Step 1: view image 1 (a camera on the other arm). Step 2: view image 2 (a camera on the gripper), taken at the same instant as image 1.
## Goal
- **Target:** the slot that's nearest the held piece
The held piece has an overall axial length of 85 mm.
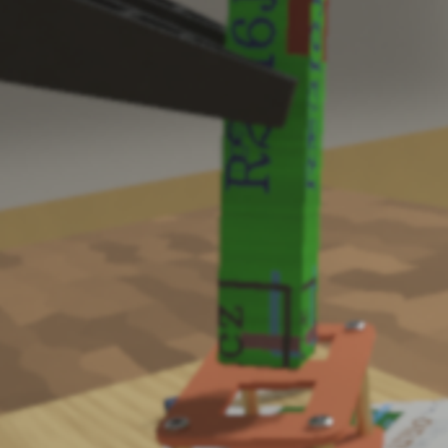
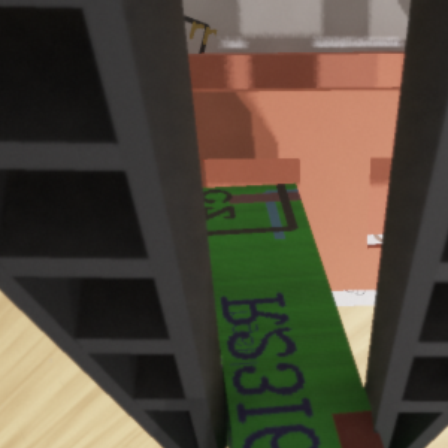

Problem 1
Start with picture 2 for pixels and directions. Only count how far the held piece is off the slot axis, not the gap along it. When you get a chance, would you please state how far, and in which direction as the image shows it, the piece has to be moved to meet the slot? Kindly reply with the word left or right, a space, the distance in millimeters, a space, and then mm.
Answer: right 0.6 mm

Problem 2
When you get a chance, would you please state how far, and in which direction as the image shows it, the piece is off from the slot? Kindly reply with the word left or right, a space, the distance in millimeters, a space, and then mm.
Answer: left 0.6 mm

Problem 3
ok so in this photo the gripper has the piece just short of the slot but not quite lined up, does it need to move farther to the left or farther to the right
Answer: farther to the right

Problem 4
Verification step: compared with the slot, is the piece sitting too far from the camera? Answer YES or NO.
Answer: YES

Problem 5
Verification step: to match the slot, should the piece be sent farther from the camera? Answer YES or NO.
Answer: NO

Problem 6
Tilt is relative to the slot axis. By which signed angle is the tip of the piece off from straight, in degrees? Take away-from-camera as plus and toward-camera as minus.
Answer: -5°

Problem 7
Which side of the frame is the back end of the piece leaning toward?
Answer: Right

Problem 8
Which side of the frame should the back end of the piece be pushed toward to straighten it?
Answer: Left
